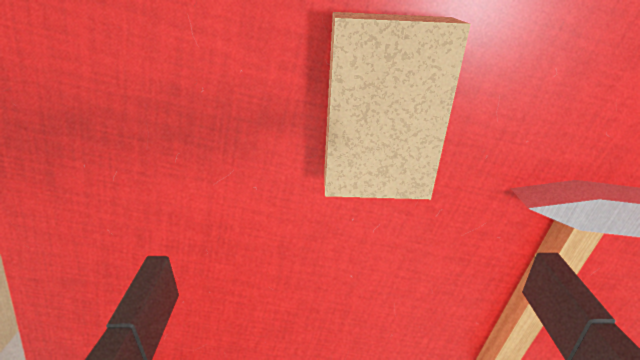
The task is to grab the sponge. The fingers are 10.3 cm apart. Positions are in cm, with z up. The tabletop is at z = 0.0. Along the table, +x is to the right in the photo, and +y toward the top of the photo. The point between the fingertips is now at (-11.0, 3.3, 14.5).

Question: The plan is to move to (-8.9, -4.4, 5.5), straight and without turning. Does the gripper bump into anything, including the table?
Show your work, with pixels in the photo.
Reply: Path of the gripper's tip: (352, 274) to (368, 259)
Height above the table: 14.5 cm to 5.5 cm
Nothing is in the way.
Answer: No
